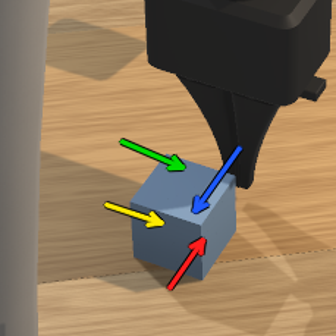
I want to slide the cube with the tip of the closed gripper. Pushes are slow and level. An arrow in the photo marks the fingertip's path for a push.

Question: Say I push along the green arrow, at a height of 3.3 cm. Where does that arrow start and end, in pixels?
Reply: From (122, 141) to (182, 167)

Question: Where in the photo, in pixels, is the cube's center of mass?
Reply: (184, 216)

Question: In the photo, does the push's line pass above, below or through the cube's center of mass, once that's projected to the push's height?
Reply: Above it

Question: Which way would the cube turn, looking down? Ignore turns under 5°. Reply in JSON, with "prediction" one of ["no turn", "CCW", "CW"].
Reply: {"prediction": "CW"}
